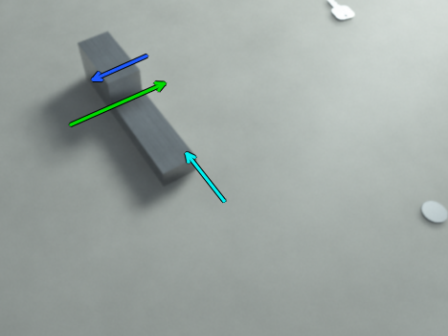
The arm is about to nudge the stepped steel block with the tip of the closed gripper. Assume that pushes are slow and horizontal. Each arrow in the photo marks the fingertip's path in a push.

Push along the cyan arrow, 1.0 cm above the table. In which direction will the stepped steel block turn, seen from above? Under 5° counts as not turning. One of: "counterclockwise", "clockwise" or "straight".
straight
